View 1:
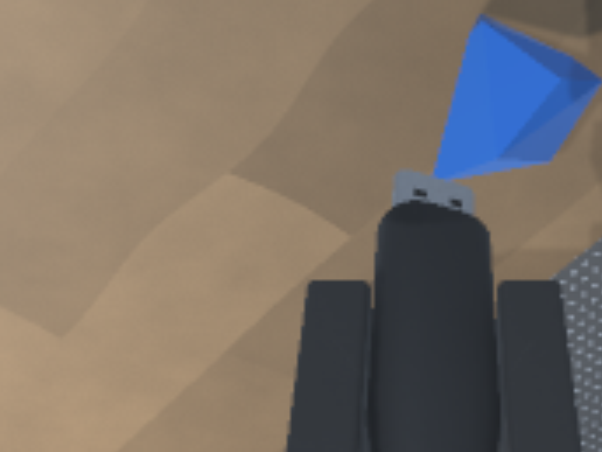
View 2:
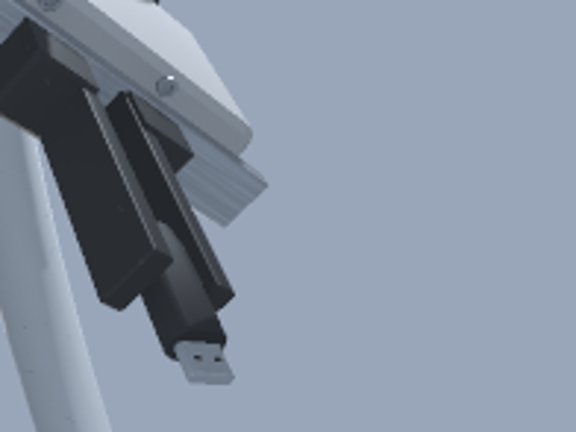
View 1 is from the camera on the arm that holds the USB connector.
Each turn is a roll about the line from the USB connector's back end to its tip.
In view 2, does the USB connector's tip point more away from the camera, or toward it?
toward
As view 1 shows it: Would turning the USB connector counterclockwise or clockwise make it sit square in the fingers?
counterclockwise
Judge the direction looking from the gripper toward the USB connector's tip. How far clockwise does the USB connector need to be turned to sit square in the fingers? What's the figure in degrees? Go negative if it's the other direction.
-20
